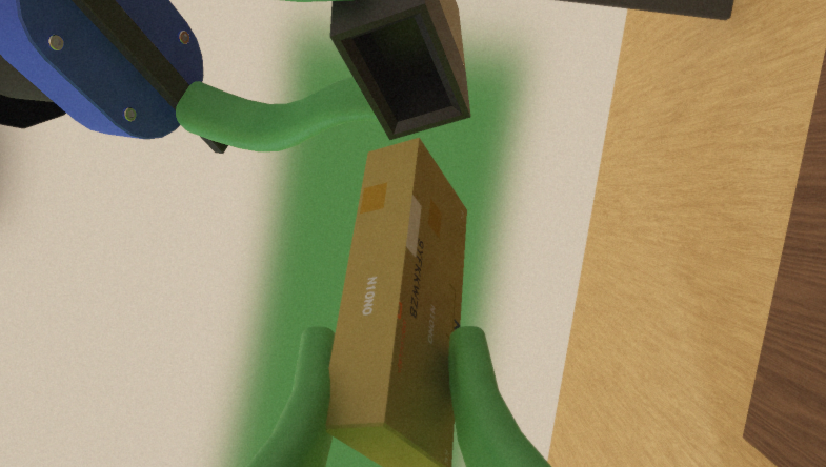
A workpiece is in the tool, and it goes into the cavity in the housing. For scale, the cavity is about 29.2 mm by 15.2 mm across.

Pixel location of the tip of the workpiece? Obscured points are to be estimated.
(420, 180)
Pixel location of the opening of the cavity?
(405, 79)
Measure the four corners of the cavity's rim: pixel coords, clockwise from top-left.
(352, 44), (414, 22), (452, 111), (397, 127)
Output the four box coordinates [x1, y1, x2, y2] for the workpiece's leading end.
[371, 137, 464, 217]
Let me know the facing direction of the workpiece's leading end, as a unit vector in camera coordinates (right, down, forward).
[0.12, -0.83, 0.55]
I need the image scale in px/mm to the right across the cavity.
4.1
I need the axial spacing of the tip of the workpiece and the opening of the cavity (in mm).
25
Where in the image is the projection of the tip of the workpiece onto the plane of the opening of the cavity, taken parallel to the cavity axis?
(416, 103)
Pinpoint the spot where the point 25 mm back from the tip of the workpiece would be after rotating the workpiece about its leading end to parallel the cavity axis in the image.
(424, 273)
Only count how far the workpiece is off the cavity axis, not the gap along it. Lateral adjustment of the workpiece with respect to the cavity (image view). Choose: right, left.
Left
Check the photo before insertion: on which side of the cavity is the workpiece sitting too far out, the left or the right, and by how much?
The right, 2 mm
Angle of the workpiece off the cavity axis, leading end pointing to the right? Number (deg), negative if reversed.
7
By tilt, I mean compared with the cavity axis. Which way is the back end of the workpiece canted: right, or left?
It's canted left.
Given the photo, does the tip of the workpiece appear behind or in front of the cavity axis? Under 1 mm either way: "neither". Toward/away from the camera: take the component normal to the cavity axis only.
behind
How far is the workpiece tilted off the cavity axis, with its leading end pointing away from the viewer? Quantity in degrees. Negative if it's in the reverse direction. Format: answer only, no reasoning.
1
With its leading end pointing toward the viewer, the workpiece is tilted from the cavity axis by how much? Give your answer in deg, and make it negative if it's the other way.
-1
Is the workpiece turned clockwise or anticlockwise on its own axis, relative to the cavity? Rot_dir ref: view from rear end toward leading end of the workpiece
anticlockwise
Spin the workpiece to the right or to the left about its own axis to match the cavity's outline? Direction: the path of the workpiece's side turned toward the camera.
right
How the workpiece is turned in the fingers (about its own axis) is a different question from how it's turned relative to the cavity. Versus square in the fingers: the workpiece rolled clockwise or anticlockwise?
anticlockwise
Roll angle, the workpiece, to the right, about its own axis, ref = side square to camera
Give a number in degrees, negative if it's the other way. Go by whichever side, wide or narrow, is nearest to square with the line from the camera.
-30
